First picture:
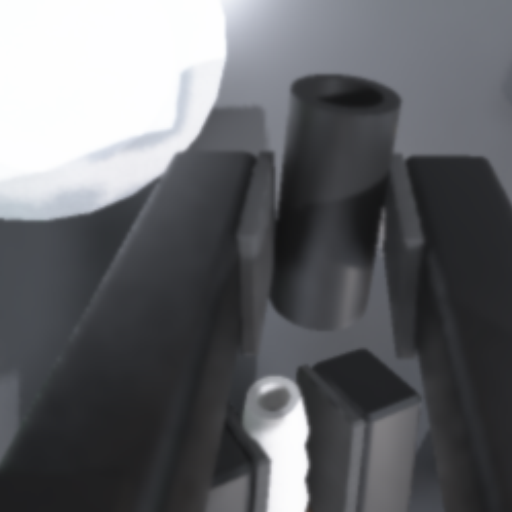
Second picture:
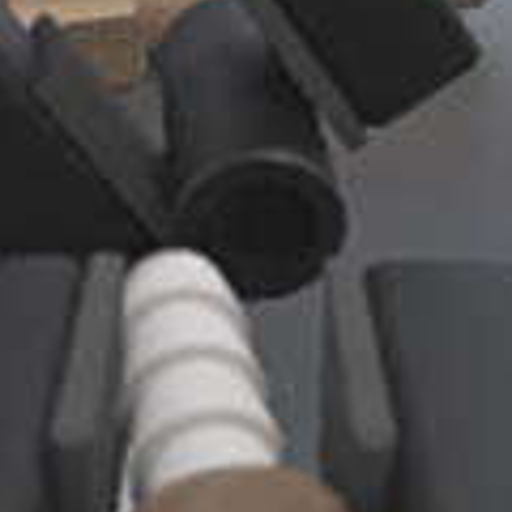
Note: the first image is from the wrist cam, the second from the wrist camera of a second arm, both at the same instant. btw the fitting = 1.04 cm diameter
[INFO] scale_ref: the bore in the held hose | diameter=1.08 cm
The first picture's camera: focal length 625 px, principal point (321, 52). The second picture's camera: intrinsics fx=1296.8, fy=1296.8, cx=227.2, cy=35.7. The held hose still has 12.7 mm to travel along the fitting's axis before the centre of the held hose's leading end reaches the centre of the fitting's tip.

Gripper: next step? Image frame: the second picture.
Tilt the held hose's tail end 5.7° left and 2.6° away from the camera, pivoting on its leading end. Shift the held hose 8.6 mm left and 4.6 mm toward the camera. Then slide it straight on.
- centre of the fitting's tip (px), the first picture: (273, 396)
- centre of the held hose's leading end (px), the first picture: (317, 296)
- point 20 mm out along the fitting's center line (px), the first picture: (271, 285)
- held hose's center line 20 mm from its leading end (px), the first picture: (333, 183)
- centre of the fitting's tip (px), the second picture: (170, 298)
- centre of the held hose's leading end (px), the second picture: (259, 232)
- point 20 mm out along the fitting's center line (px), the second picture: (143, 177)
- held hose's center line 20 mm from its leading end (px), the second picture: (240, 120)
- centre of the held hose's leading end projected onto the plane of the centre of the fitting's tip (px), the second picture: (289, 313)
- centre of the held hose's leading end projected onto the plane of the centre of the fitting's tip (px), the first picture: (317, 361)
